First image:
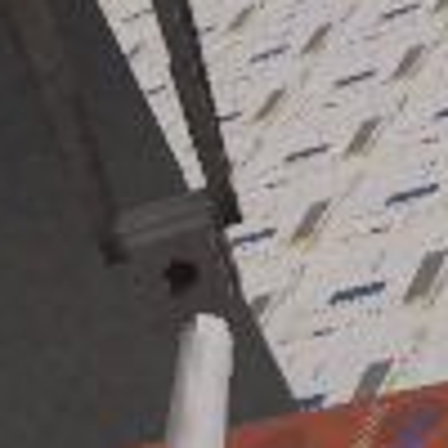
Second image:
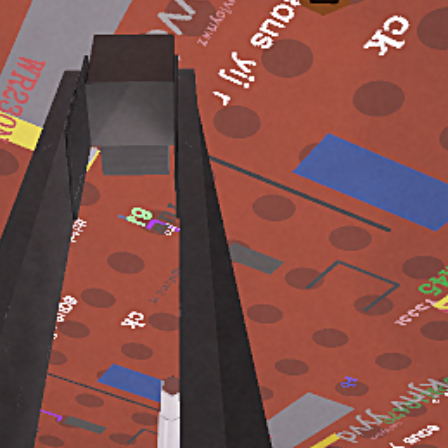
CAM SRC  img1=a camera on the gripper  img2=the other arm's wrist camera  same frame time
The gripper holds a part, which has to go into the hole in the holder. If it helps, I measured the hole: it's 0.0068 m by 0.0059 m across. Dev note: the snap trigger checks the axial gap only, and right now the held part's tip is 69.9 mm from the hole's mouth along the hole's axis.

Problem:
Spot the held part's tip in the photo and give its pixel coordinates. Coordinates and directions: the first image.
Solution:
(207, 336)

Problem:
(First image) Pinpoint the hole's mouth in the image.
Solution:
(181, 278)

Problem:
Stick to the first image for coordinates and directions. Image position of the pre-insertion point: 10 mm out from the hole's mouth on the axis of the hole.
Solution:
(181, 293)

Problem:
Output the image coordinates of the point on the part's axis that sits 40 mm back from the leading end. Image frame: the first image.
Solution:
(194, 438)

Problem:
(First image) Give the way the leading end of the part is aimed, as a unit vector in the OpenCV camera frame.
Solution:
[-0.01, -0.43, 0.90]

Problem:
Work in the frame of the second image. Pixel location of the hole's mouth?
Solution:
(137, 152)

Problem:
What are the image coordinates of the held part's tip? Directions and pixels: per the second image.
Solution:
(172, 385)

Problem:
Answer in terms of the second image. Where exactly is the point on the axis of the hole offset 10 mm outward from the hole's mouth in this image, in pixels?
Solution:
(139, 187)

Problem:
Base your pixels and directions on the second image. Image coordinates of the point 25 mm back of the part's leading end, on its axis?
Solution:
(169, 441)

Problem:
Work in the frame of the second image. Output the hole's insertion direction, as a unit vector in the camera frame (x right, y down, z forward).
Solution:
[-0.02, -0.85, -0.53]

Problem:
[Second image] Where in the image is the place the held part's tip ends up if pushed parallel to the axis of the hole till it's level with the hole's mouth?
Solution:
(165, 176)

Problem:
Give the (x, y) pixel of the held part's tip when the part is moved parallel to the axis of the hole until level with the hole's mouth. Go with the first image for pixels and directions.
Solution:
(201, 222)

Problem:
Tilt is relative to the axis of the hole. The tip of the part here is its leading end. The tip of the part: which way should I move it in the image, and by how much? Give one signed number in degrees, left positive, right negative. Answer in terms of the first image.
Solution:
3°

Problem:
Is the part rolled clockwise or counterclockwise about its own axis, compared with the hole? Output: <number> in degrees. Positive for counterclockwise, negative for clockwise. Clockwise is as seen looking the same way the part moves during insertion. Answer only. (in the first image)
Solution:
+1

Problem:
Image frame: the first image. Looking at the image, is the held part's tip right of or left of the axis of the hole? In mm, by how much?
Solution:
right, 3.4 mm

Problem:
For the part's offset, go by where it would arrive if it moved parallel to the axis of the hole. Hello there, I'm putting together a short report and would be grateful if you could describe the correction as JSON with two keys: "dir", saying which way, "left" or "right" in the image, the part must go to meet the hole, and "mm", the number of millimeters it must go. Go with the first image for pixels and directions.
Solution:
{"dir": "left", "mm": 3.4}

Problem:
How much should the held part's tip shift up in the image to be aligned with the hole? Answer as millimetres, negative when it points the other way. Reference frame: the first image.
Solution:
-9.1

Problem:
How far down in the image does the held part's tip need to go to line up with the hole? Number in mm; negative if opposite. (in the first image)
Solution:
+9.1

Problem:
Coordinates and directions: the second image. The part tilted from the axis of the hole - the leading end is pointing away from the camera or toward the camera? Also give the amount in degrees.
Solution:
0°
